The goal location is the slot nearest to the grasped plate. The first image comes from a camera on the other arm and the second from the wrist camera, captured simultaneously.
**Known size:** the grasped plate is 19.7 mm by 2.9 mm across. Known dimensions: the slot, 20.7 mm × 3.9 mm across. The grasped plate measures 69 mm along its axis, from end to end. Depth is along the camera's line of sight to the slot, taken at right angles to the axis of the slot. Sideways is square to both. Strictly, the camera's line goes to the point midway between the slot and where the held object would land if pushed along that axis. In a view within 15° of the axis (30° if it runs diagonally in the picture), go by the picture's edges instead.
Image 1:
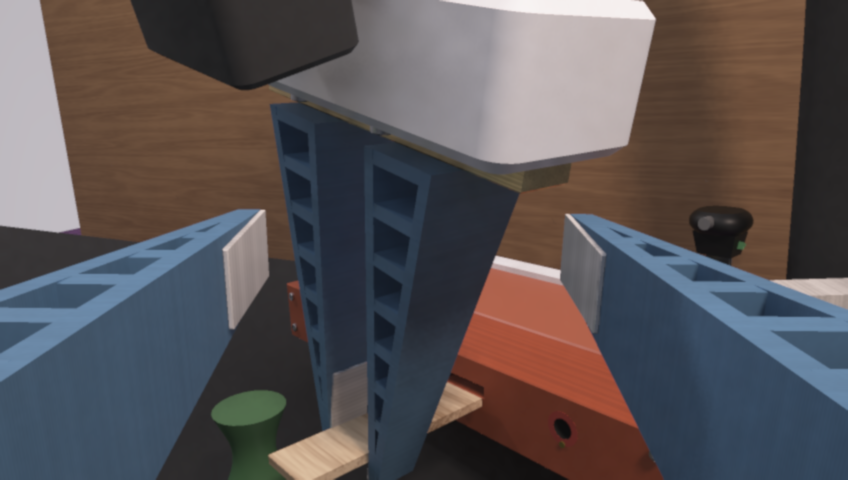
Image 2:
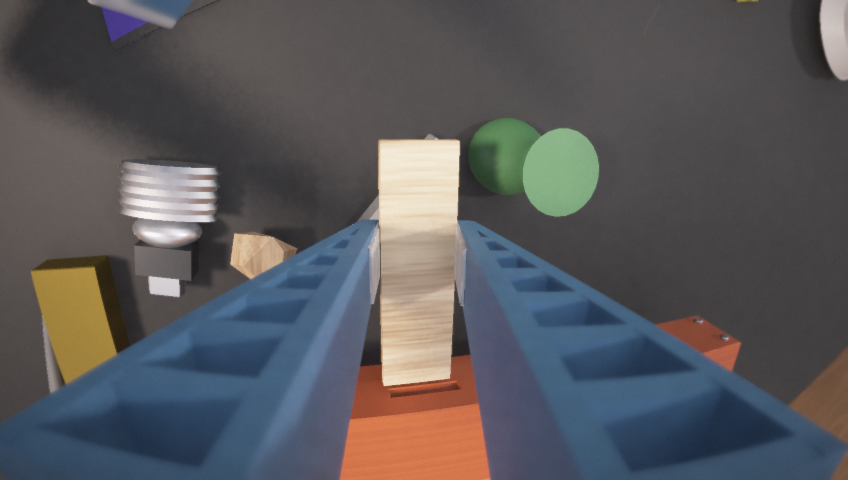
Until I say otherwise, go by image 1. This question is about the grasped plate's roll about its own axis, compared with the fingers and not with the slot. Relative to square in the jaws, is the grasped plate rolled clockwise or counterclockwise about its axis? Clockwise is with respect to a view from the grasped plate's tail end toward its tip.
counterclockwise
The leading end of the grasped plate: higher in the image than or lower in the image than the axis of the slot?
lower
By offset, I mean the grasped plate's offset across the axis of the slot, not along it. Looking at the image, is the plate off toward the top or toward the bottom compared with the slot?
It's off toward the bottom of the image.
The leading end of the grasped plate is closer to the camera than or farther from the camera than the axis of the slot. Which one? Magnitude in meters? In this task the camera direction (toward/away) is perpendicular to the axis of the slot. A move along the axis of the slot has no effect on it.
closer, 0.001 m
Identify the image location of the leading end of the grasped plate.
(462, 392)
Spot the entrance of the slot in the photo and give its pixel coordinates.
(462, 383)
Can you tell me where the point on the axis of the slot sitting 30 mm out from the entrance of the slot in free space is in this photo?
(394, 413)
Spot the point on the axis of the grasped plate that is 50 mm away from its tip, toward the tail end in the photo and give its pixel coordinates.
(340, 448)
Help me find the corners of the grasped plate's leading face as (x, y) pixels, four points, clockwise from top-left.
(442, 379), (482, 398), (482, 406), (443, 387)
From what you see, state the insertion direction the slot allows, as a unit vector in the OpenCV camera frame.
[0.76, -0.19, 0.62]
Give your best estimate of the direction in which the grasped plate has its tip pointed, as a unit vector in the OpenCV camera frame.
[0.76, -0.19, 0.62]
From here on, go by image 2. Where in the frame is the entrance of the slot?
(424, 389)
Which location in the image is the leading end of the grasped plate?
(416, 380)
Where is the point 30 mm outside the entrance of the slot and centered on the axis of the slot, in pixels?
(426, 296)
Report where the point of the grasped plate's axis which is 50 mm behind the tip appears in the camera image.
(418, 213)
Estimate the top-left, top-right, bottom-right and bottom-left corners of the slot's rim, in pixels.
(388, 389), (456, 381), (460, 388), (390, 397)
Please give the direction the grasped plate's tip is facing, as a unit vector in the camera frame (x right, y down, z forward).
[-0.02, 0.96, 0.29]
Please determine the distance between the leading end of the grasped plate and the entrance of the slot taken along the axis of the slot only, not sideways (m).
0.002 m
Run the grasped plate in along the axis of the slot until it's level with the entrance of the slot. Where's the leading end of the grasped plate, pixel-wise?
(416, 386)
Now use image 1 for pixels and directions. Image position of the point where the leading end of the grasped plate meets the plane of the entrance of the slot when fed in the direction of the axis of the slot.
(466, 390)
